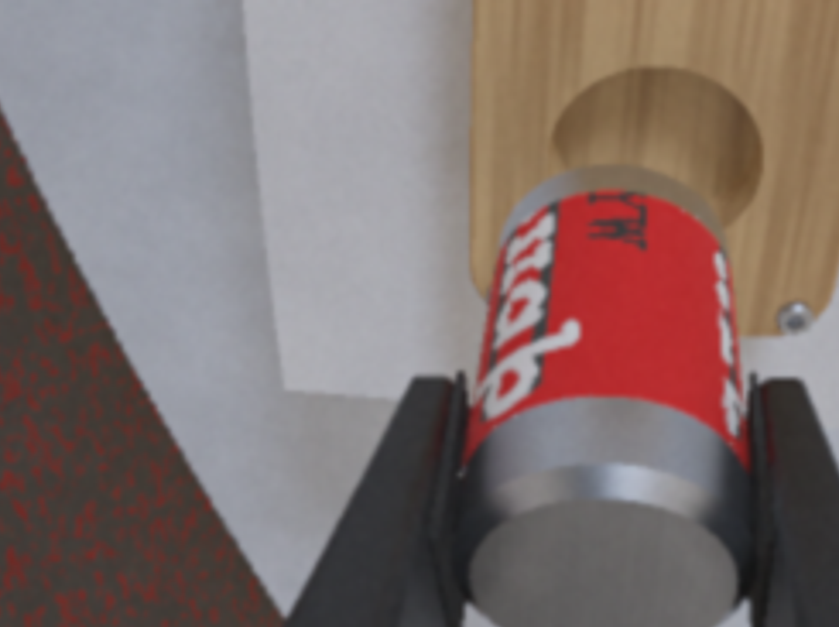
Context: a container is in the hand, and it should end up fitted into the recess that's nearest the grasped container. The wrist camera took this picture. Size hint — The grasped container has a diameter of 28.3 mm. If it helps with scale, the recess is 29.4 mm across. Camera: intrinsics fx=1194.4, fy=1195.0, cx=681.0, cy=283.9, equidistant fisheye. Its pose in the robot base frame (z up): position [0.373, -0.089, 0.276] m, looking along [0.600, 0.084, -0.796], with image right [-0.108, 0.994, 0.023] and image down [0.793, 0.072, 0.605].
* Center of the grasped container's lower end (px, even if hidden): [614, 253]
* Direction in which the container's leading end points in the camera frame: [-0.02, -0.61, 0.80]
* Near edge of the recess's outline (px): [658, 66]
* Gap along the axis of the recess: 19.0 mm

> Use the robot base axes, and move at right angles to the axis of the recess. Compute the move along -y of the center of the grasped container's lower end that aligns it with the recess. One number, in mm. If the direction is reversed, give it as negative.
-5.1
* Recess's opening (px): [655, 162]
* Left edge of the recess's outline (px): [547, 161]

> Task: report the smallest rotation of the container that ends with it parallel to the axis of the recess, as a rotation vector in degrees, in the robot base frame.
[0, 0, 0]

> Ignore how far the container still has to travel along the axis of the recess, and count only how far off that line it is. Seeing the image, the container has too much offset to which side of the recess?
The left

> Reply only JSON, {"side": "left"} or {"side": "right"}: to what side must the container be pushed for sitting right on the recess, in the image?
{"side": "right"}

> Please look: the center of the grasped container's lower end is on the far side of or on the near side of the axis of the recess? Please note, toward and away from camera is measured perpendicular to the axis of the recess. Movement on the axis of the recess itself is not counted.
Far side

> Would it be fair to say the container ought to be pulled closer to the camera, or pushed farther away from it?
pulled

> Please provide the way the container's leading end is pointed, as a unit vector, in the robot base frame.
[0.00, 0.00, -1.00]
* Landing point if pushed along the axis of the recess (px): [617, 171]

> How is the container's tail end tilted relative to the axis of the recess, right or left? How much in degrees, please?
0.0°
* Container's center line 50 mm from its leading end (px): [603, 574]

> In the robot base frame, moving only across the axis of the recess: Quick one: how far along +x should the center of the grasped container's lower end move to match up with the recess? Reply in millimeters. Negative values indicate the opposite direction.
-1.9
